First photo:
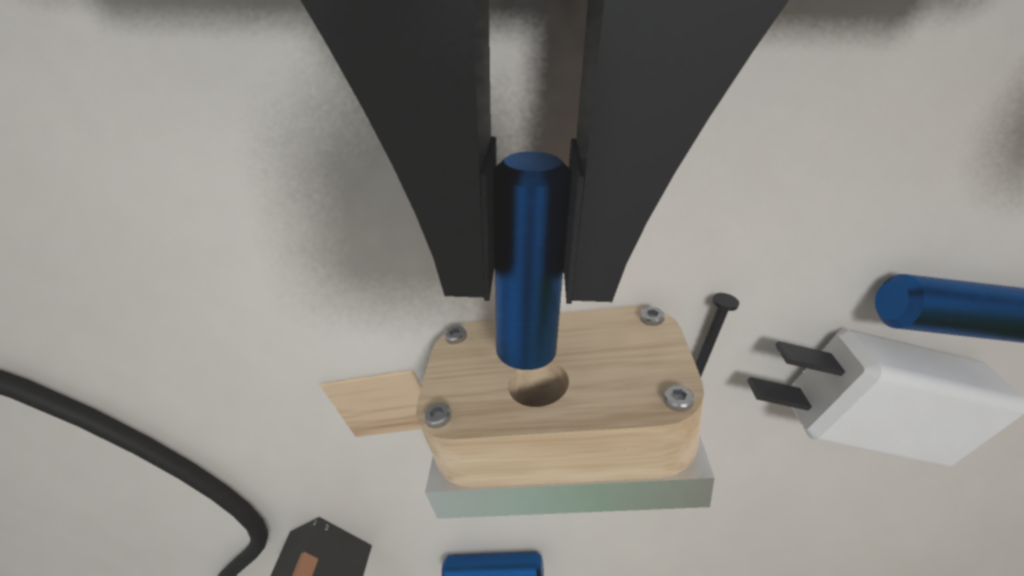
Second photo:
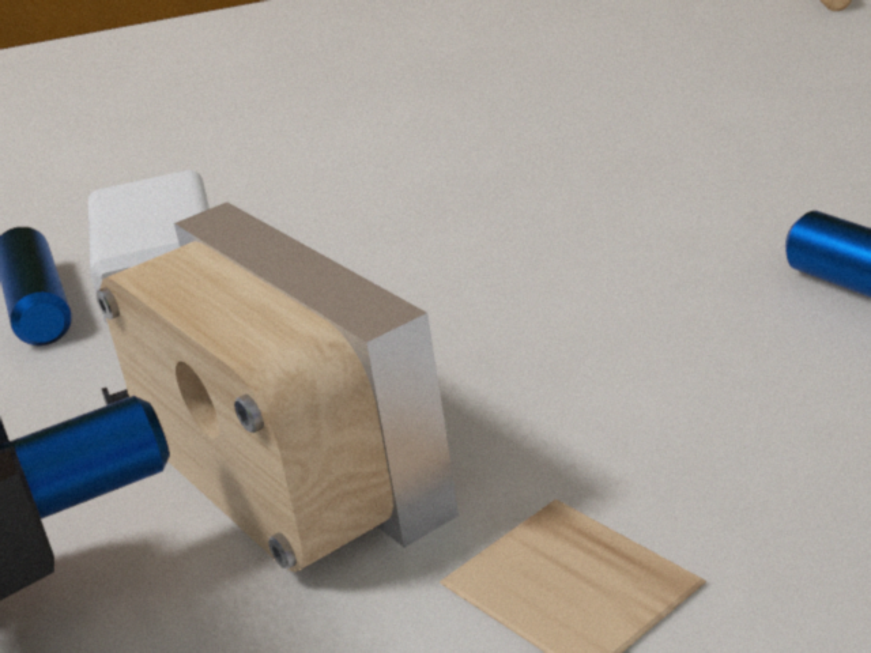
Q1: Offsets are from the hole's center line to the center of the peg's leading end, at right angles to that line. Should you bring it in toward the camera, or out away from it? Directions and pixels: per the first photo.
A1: In toward the camera
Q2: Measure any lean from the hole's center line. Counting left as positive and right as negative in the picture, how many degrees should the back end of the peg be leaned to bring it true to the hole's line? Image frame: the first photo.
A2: 10°
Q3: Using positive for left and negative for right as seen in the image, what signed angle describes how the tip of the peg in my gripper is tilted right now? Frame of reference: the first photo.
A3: 10°
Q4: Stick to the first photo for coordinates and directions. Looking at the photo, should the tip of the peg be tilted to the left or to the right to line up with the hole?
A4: To the right.
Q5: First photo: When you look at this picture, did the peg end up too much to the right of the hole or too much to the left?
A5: left
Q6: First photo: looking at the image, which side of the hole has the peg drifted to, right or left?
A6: left
